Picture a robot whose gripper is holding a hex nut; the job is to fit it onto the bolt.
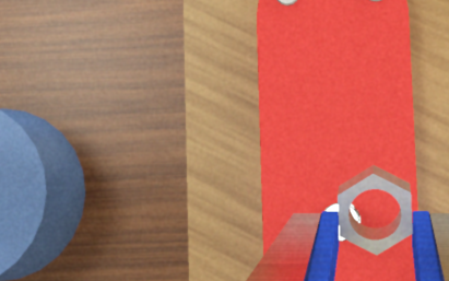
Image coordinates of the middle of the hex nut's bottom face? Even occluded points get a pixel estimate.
(375, 203)
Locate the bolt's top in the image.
(340, 221)
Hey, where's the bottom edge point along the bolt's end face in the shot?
(340, 241)
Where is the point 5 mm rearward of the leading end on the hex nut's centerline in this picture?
(375, 214)
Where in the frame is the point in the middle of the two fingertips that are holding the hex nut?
(375, 228)
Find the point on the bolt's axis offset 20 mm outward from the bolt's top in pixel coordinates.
(334, 226)
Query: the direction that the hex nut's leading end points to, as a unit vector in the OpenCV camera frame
[0.03, -0.17, 0.99]
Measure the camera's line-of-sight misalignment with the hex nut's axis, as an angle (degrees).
16°
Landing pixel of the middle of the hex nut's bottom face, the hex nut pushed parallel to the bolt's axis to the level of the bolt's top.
(375, 202)
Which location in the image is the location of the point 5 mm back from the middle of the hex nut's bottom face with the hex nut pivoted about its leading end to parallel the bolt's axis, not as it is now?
(375, 204)
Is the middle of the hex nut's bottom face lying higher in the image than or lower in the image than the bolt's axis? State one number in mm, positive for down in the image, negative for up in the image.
-2.9
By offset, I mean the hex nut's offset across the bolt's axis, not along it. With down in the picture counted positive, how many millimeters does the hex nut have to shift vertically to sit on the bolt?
2.9 mm
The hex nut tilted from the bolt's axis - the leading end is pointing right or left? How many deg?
0°
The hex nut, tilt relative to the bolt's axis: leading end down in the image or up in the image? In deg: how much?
up, 16°
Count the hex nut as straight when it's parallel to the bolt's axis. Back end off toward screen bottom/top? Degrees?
Toward screen bottom, 16°
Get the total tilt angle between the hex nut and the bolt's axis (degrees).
16°
